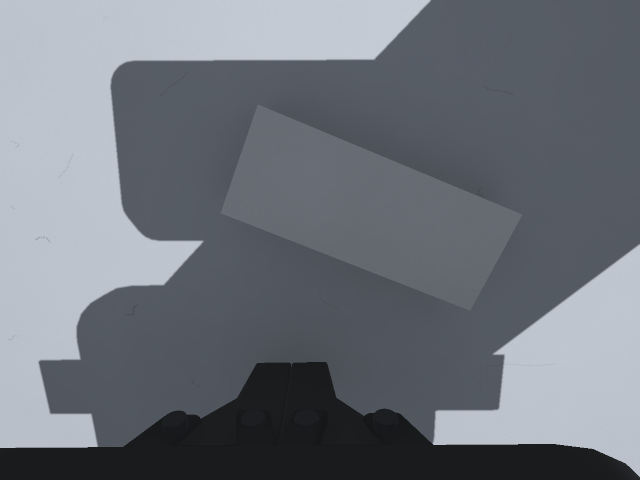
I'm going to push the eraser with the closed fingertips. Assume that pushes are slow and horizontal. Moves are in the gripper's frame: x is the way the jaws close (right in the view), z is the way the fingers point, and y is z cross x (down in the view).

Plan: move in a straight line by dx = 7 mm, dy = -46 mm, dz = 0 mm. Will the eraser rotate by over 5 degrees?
Yes

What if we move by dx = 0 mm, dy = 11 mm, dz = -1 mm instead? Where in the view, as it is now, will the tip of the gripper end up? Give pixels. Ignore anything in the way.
[293, 424]

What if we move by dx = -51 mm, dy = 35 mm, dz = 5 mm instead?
[126, 478]

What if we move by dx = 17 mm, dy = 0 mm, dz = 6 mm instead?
[358, 371]

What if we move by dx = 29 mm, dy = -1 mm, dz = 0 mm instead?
[406, 379]
